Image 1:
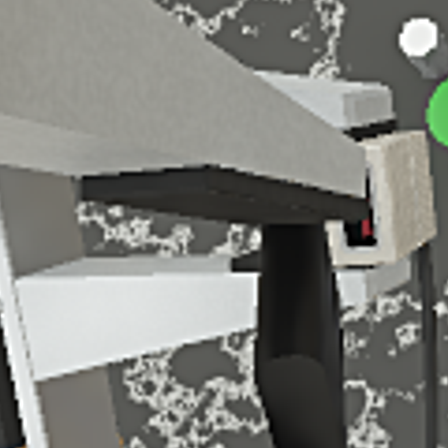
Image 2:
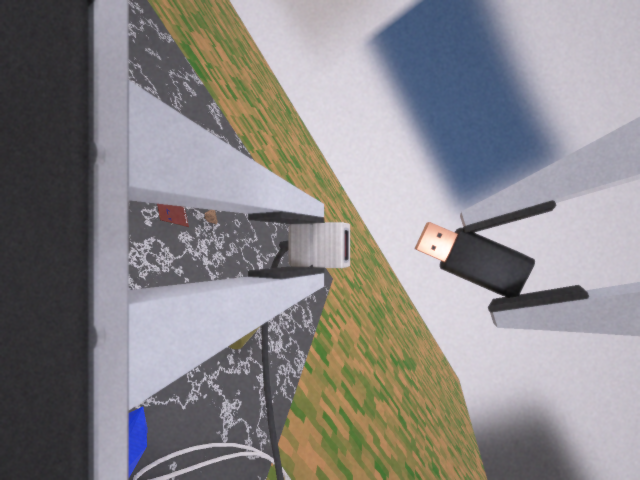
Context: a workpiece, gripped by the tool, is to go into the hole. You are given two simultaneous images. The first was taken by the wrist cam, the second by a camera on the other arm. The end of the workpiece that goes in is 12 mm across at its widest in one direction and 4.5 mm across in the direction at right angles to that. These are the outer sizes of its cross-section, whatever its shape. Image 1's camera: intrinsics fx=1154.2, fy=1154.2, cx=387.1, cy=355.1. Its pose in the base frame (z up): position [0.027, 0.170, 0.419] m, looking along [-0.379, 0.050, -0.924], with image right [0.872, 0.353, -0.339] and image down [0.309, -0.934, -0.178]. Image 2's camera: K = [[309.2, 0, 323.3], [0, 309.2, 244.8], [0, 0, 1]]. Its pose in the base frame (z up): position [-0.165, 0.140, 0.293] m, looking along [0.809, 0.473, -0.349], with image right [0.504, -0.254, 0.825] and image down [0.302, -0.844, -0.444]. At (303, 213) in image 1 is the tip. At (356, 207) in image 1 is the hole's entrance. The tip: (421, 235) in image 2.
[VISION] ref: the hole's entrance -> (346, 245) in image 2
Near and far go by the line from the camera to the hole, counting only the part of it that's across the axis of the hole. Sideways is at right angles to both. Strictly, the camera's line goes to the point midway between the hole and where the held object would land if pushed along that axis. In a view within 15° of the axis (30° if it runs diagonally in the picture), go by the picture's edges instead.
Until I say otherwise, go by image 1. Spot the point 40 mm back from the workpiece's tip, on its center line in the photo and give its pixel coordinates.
(301, 409)
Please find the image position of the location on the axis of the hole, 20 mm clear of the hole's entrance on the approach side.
(310, 229)
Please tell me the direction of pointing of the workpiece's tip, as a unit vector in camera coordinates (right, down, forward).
[-0.05, -0.62, 0.78]
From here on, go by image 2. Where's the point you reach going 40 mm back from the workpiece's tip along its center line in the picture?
(517, 276)
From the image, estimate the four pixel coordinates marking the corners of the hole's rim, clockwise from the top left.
(344, 229), (348, 230), (348, 260), (344, 260)
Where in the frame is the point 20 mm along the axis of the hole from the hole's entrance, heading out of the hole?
(394, 245)
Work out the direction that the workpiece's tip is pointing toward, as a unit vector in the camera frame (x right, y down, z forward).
[-0.91, -0.40, 0.06]
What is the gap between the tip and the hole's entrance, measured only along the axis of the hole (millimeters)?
30.1 mm
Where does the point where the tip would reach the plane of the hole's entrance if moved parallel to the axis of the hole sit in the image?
(348, 236)
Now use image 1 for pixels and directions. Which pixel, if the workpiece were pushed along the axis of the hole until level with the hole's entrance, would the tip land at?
(374, 181)
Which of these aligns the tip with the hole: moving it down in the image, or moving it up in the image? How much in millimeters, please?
down, 2.5 mm
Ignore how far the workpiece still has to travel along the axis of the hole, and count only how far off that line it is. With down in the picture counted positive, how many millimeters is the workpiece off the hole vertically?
-2.5 mm
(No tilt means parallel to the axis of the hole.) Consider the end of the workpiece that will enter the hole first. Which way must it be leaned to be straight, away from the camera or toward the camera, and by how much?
Toward the camera, 9°
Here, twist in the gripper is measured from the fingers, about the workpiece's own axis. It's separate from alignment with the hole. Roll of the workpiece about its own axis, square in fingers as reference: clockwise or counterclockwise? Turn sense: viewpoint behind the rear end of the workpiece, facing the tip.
counterclockwise
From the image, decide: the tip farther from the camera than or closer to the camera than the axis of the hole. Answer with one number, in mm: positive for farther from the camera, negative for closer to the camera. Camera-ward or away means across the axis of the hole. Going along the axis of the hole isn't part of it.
-4.5
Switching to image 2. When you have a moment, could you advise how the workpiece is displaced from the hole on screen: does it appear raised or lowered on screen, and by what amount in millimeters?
Raised, 3.8 mm
